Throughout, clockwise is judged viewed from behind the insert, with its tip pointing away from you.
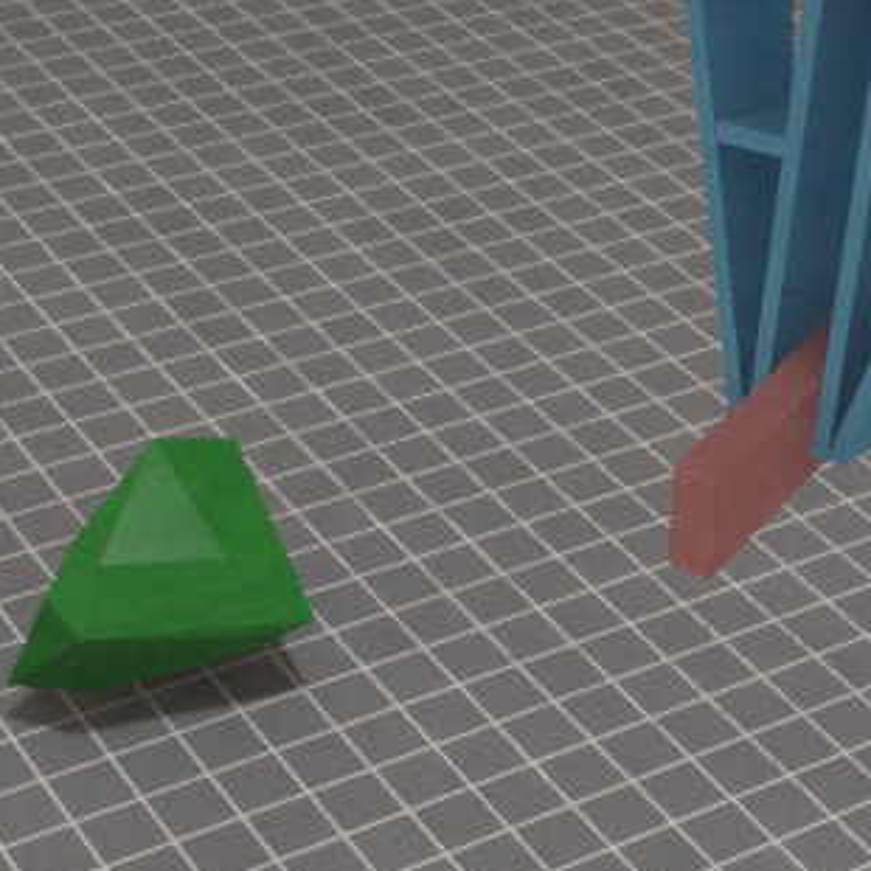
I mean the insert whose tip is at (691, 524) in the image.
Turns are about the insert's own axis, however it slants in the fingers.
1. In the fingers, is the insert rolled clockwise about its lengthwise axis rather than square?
No

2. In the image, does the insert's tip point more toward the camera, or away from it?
Toward
